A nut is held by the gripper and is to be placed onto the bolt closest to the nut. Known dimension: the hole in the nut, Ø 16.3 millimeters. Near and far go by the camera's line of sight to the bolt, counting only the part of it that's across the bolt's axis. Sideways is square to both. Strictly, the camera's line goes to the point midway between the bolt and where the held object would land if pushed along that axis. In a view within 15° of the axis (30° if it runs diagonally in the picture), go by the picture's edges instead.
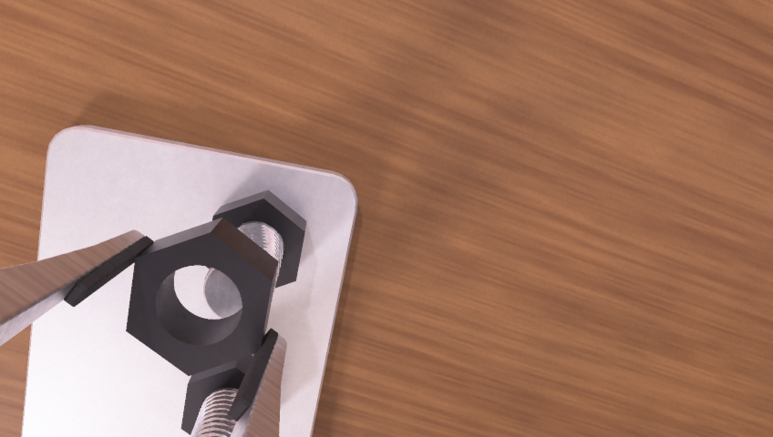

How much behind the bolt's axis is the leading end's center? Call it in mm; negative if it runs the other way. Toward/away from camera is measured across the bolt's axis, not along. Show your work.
Leading end at (213,283), bolt at (237,291)
Gap along the axis ≈ 6.4 mm
Pushed straight on, it lands at (218,274)
Its miss has a component of 8.2 px toward the viewer
Scale that way ≈ 4.24 px/mm
Offset = 8.2 / 4.24 = 1.9 mm
So: -1.9
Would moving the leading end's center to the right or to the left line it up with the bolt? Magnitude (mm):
right, 5.5 mm
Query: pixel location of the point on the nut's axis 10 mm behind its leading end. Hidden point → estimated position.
(203,299)
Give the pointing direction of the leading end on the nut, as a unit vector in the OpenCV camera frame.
[-0.08, -0.21, 0.97]
